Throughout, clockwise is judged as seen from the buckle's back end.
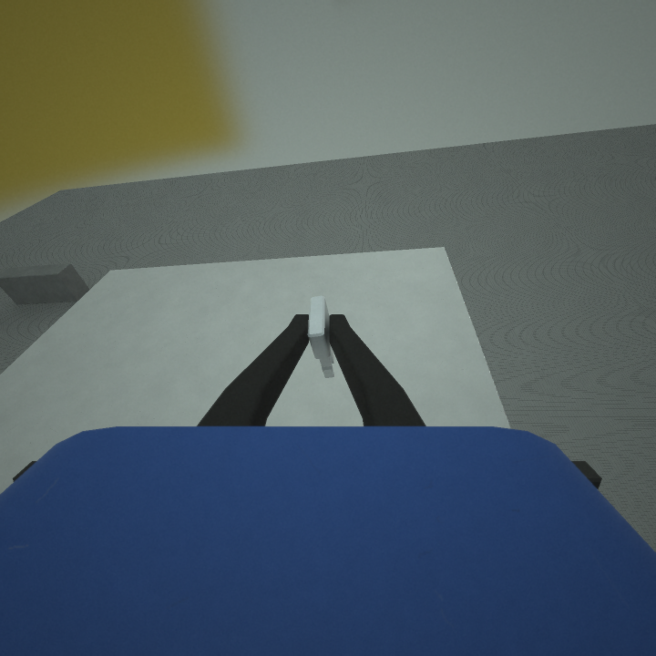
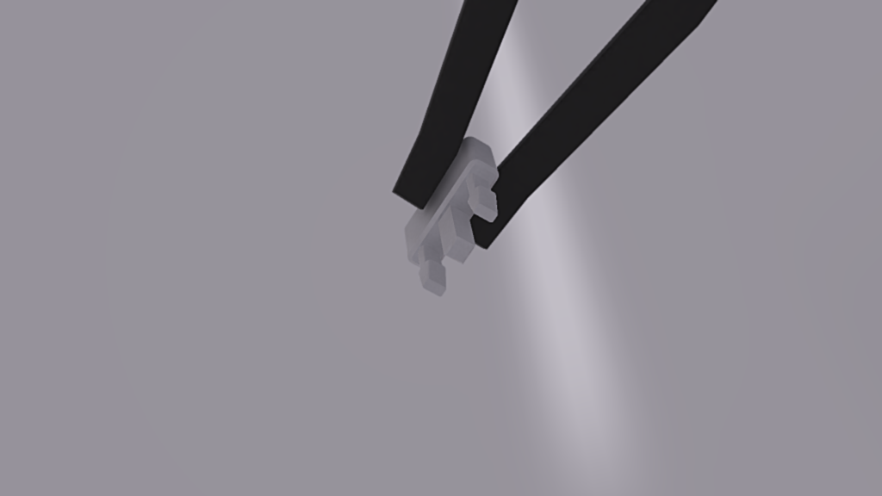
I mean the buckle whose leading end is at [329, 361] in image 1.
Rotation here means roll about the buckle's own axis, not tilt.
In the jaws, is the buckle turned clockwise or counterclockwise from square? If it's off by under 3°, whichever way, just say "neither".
neither
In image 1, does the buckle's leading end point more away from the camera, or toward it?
away
